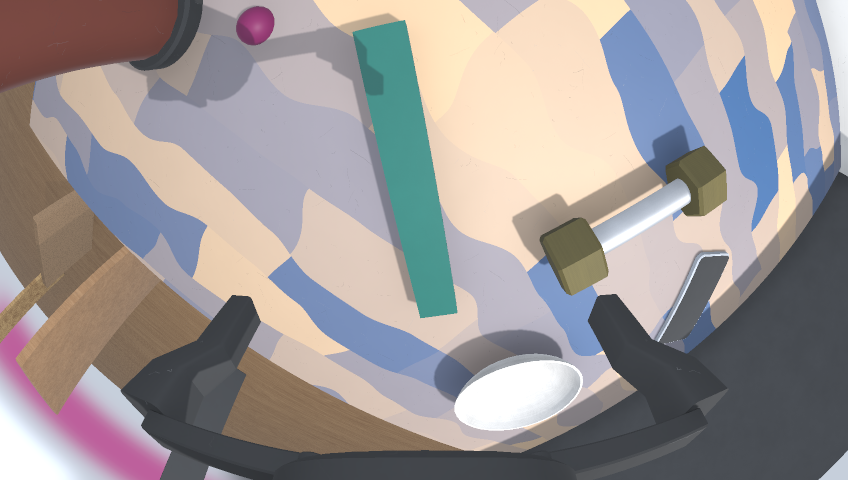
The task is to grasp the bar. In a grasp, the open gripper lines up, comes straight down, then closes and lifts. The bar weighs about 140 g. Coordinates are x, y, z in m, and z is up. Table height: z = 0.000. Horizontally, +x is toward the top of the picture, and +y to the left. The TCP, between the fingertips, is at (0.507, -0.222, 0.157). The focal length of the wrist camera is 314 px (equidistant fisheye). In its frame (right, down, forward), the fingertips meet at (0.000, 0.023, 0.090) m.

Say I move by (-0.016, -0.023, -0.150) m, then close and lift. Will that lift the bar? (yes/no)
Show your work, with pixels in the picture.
Open fingertips: (381, 190) and (525, 191)
Their height above the table: 0.007 m
Way in: clear.
The fingers overlap it by 0.013 m from their tips.
Width at the pads: 0.034 m
Once gripped, the pads press on it about 5° from head-on.
Weight: about 140 g
Center of mass: (413, 188), 0.002 m horizontally from the middle of where it's gripped
The pads can hold that.
Answer: yes

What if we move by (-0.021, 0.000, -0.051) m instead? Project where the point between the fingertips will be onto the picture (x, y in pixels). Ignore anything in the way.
(424, 275)

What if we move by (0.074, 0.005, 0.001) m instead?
(400, 33)

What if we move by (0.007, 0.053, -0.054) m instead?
(304, 217)

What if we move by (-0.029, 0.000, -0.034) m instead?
(424, 311)

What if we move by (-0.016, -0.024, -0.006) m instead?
(493, 337)

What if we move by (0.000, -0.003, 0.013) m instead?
(435, 349)

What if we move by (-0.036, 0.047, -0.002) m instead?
(304, 376)

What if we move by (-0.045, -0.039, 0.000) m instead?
(520, 393)
